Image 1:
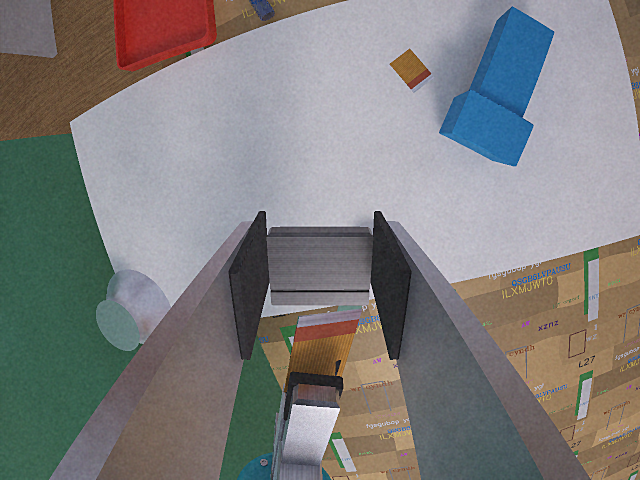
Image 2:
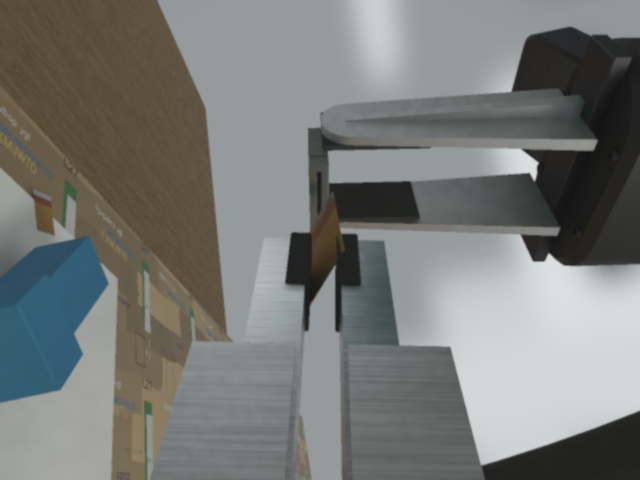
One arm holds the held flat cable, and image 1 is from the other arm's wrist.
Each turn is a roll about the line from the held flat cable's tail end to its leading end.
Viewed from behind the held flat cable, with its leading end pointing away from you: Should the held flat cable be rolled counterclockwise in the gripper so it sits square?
Yes
